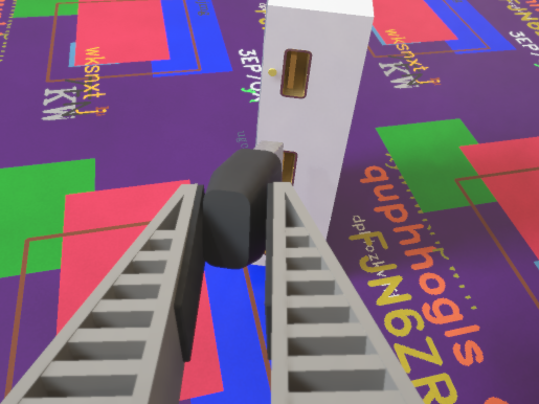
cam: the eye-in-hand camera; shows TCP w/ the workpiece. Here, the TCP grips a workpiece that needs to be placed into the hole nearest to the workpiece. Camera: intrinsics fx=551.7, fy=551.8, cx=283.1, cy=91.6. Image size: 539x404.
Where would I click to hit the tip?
(271, 170)

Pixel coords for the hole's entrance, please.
(295, 74)

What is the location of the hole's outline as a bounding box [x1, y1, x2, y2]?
[282, 50, 309, 97]

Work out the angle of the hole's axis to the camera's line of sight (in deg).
36 degrees

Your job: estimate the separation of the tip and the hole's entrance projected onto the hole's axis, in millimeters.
28.2 mm

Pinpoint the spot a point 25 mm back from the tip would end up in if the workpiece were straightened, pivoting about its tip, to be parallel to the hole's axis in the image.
(257, 283)

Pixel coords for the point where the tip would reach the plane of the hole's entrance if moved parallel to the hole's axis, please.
(282, 84)

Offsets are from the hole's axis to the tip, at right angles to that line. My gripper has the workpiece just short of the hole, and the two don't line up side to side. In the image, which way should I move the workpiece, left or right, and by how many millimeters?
Right, 2.9 mm

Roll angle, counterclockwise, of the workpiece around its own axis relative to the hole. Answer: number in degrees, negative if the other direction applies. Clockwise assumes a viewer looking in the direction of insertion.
7

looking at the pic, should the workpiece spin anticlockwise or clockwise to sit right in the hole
clockwise

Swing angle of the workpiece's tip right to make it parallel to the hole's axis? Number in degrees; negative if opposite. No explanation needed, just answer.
-10

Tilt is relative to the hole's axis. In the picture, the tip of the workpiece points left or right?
right

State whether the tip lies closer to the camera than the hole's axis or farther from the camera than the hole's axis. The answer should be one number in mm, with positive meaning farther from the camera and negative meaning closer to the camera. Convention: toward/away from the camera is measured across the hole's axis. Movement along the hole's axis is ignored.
3.4

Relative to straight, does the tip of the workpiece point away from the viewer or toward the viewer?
away

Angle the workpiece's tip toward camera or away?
toward
